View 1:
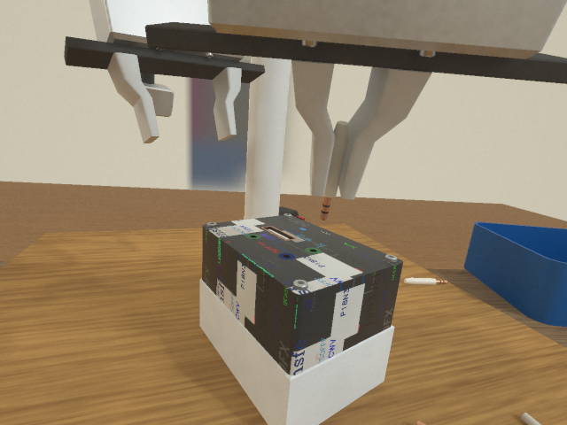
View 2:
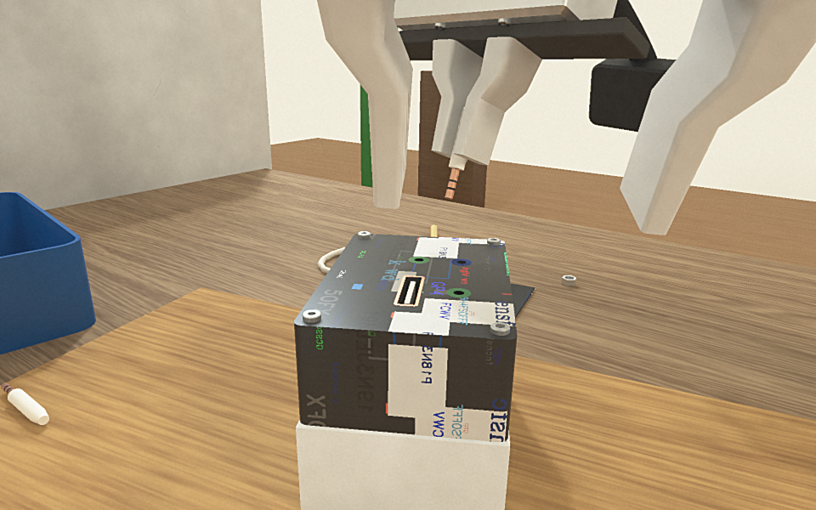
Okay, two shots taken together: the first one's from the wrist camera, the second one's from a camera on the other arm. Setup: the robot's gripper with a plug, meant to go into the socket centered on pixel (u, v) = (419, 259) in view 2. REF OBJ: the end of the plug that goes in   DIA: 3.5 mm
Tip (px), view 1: (323, 218)
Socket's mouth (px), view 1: (313, 250)
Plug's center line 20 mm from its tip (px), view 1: (330, 181)
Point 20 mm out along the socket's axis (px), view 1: (316, 216)
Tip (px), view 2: (448, 199)
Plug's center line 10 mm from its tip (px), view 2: (453, 177)
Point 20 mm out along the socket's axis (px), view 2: (420, 215)
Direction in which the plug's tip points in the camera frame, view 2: [-0.24, 0.97, 0.07]
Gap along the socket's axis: 23.9 mm
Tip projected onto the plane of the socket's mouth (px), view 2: (446, 249)
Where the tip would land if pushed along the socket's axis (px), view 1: (318, 265)
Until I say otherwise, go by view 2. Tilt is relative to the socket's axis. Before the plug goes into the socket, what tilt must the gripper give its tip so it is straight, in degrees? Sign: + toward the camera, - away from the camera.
-16°
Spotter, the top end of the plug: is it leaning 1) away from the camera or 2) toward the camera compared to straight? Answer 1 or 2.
1
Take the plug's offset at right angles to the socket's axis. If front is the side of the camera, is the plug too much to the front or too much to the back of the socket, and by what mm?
Too much to the back, 15.3 mm.
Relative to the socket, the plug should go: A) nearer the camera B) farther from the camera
A
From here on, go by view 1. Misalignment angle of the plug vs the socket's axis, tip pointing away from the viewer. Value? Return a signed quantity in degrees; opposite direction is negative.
20
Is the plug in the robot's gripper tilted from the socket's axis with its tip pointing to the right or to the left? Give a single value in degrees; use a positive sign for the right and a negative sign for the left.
-4
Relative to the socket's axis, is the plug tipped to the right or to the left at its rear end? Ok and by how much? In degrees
4 degrees right
